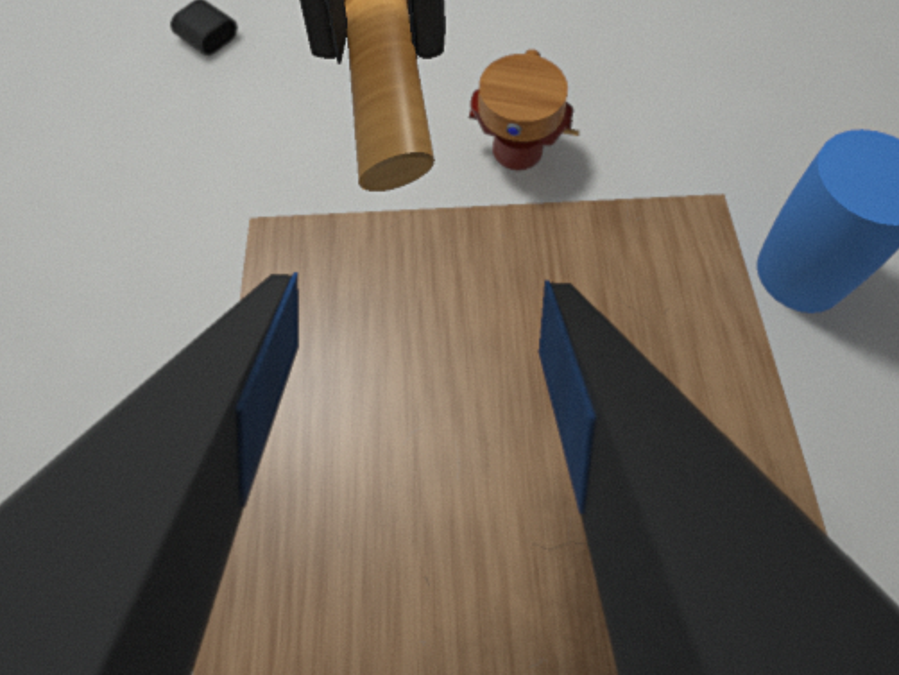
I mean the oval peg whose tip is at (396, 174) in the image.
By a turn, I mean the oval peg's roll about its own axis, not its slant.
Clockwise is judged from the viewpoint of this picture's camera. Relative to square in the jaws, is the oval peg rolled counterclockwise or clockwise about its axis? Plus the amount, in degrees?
Counterclockwise, 21°

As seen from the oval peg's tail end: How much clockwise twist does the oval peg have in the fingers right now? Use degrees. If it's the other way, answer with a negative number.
21
